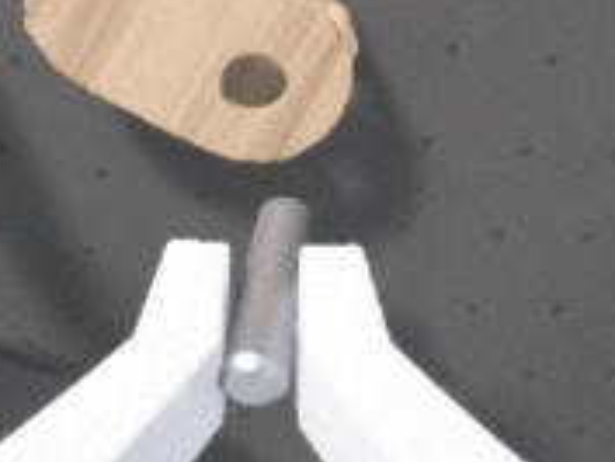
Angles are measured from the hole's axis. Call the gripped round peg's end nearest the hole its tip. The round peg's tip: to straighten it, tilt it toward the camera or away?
Toward, by 3°.
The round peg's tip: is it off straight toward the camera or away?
Away, by 3°.
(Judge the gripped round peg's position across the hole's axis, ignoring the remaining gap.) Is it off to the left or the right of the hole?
right
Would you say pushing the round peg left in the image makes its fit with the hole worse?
No
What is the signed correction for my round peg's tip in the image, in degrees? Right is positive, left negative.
-6°
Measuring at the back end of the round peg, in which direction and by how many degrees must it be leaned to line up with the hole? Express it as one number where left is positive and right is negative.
-6°
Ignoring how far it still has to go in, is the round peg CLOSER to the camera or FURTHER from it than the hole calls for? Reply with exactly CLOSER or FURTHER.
FURTHER
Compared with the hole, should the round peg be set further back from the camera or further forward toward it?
Further forward
